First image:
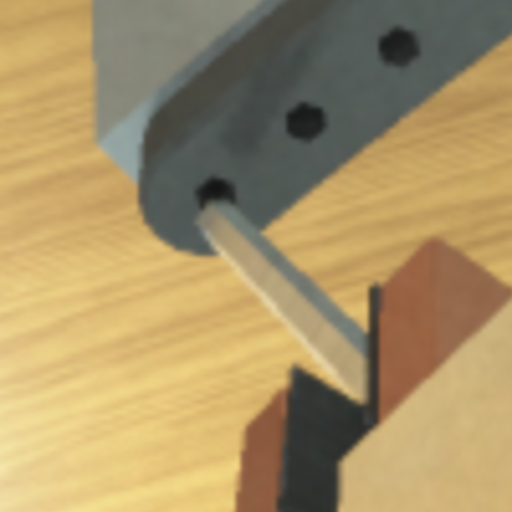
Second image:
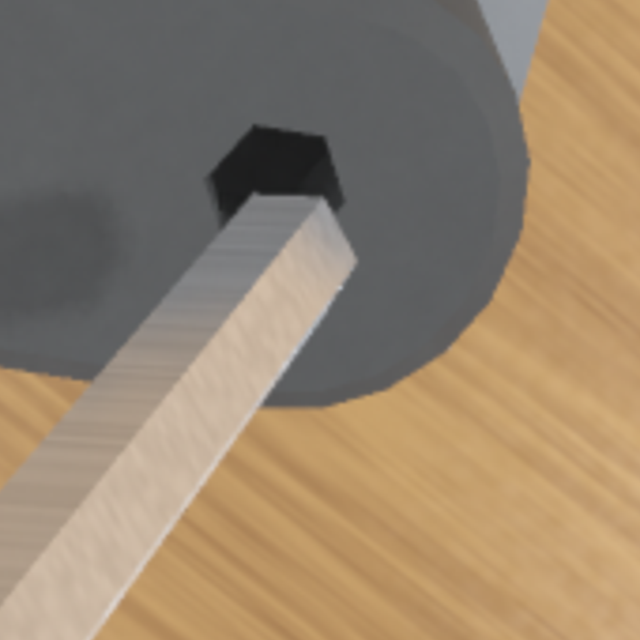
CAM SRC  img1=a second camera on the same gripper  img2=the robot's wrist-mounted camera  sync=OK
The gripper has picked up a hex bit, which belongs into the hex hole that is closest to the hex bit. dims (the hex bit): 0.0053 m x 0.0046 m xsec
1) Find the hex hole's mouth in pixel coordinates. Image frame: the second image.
(274, 191)
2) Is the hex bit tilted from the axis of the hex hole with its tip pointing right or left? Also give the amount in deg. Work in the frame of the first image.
left, 14°
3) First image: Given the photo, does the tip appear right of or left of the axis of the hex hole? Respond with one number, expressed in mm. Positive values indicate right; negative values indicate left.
0
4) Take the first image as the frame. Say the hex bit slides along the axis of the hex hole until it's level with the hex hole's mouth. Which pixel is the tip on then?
(216, 196)
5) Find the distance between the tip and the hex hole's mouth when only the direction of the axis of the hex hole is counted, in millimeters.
7 mm
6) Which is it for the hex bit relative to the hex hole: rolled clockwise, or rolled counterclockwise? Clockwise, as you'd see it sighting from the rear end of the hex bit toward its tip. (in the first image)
counterclockwise
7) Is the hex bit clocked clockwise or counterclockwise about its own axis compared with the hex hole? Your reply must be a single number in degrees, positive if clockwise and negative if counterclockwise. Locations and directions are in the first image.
-13
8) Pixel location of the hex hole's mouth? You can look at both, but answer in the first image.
(216, 196)
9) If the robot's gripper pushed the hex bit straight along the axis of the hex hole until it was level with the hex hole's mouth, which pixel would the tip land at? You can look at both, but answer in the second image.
(274, 192)
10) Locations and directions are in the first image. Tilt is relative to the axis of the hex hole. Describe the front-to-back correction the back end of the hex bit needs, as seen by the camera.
Leaning away from the camera
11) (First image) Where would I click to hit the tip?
(216, 219)
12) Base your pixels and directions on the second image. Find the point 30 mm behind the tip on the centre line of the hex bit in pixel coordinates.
(74, 530)
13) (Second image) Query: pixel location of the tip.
(288, 255)
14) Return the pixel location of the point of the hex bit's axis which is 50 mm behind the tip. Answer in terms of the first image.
(351, 357)
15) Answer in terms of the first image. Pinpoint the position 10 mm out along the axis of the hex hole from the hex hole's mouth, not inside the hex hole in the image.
(217, 231)
